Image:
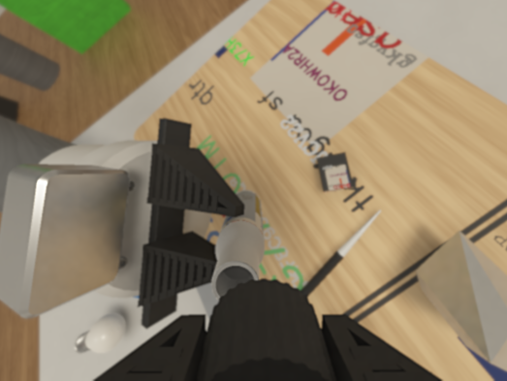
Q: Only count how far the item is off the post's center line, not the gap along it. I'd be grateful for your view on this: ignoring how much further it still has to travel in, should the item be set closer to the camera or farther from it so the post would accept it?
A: farther
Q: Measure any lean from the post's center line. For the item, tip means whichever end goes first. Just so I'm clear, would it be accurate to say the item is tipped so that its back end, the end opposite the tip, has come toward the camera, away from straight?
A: No
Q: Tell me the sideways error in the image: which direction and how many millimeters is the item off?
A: Right, 6.8 mm
